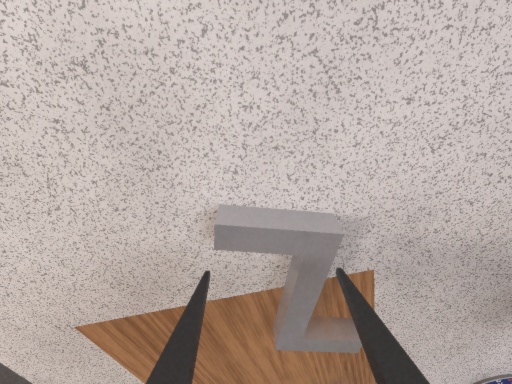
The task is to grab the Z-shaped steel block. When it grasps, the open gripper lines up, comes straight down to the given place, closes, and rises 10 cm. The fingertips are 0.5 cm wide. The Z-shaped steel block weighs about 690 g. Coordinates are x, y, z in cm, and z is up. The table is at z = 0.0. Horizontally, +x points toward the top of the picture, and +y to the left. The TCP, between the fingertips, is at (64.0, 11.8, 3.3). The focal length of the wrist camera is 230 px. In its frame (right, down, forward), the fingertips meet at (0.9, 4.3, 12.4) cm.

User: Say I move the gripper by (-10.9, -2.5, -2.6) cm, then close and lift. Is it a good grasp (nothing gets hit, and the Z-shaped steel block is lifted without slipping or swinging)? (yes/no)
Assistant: no

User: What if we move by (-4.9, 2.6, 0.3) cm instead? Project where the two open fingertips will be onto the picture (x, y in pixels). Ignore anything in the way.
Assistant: (176, 329) and (283, 326)

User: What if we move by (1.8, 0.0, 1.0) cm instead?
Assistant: (202, 264) and (350, 261)
